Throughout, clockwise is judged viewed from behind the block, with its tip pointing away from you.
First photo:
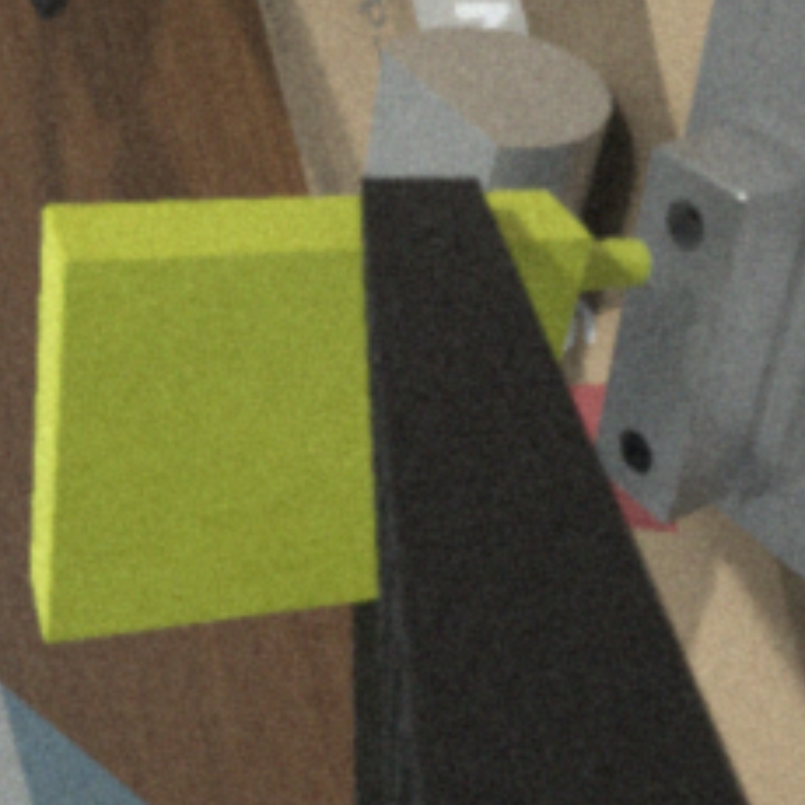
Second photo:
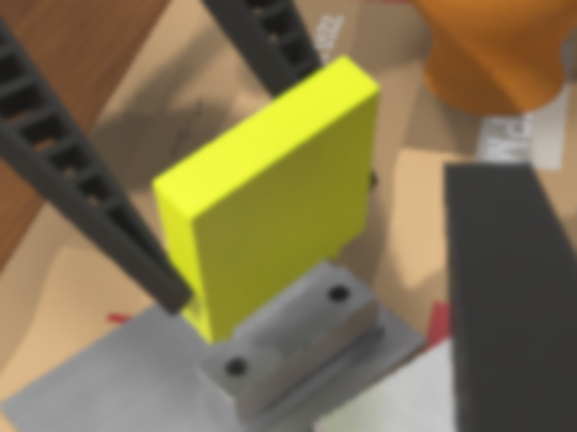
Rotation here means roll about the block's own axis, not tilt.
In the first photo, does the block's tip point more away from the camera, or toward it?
away
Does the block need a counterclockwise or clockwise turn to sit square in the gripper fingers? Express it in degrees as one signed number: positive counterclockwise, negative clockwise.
-1
